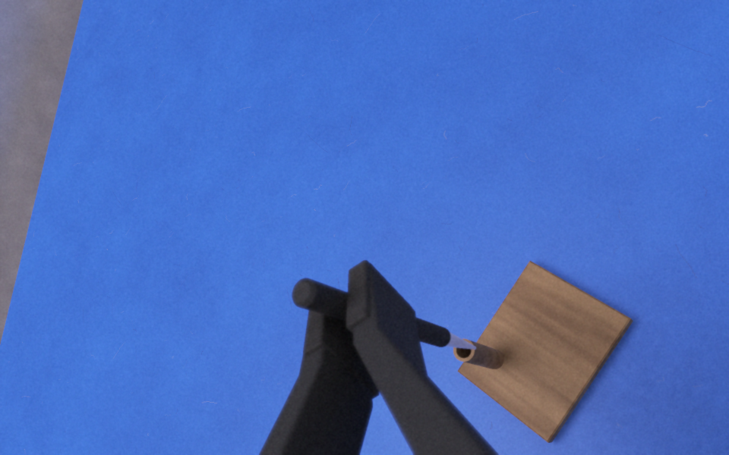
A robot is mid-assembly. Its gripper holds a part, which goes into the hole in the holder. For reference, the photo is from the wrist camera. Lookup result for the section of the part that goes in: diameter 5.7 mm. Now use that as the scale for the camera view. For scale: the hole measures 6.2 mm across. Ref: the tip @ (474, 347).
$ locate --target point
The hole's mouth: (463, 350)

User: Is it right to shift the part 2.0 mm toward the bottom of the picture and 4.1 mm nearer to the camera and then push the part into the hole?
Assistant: No. That move goes the wrong way. Move the part 2.0 mm toward the bottom of the picture and 4.1 mm further from the camera. Then slide it straight in.
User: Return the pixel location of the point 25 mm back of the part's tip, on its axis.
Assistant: (449, 339)
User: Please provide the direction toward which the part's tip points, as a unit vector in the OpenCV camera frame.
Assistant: [0.52, 0.29, 0.81]
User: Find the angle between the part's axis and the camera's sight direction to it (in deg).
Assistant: 21°
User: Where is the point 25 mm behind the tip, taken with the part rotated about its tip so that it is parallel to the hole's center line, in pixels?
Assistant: (449, 339)
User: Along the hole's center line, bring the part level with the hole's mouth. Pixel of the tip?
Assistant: (475, 348)
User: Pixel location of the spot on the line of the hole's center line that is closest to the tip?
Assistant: (463, 350)
